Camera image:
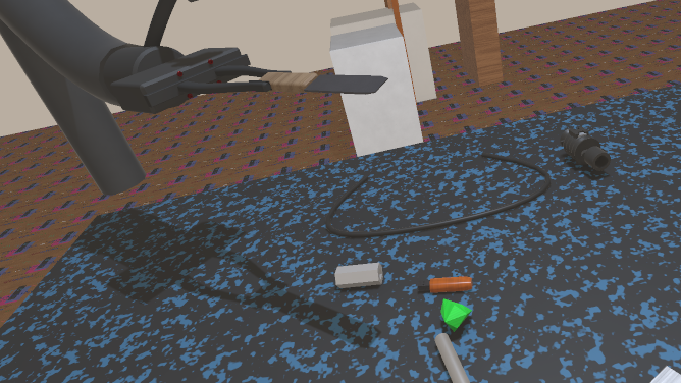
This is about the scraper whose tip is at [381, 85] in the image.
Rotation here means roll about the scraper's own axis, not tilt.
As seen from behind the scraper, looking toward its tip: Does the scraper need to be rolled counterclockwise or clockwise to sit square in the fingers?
Counterclockwise
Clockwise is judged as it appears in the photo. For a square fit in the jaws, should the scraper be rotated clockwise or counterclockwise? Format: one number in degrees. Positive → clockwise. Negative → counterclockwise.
12
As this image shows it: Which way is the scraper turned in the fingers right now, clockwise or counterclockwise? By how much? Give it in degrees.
Counterclockwise, 12°
